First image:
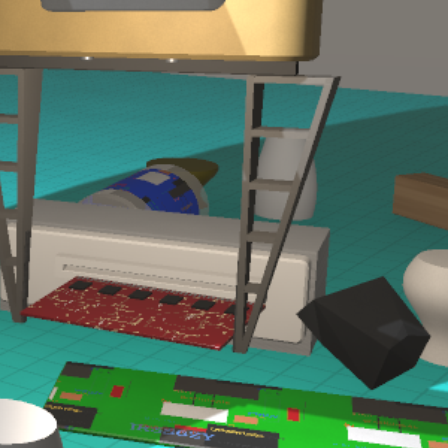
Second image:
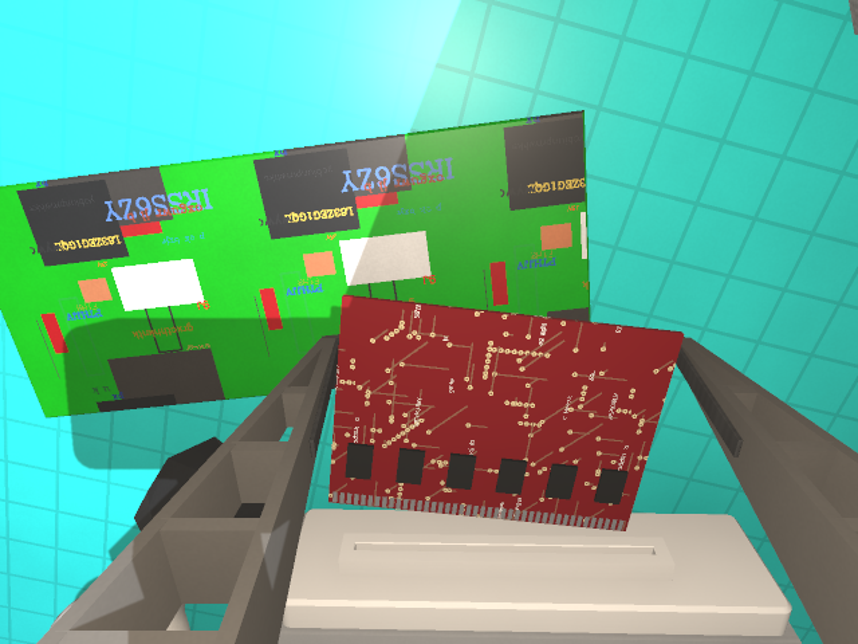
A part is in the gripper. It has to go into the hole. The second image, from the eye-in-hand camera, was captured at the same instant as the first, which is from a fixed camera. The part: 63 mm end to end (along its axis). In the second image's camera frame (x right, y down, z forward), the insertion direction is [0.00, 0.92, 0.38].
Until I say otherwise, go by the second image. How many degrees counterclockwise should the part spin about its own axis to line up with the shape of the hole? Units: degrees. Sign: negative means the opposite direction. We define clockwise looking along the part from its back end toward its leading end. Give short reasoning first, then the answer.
Across its leading end, its midline runs from (335, 501) to (617, 529)
Matched to the hole, that would run from (336, 500) to (618, 531)
So it's rolled about 1° counterclockwise
Answer: -1
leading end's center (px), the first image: (167, 290)
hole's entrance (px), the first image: (155, 279)
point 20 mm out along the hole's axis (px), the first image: (145, 291)
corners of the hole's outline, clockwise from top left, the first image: (65, 265), (253, 288), (253, 294), (64, 270)
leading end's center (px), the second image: (478, 515)
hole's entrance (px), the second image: (503, 548)
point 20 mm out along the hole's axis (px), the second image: (507, 491)
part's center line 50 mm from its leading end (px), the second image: (506, 359)
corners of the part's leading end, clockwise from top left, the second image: (336, 499), (617, 527), (618, 531), (335, 503)
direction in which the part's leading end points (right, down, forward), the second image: [-0.11, 0.92, 0.38]
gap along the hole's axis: 10.3 mm
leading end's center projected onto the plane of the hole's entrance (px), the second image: (477, 543)
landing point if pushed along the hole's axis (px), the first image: (172, 284)
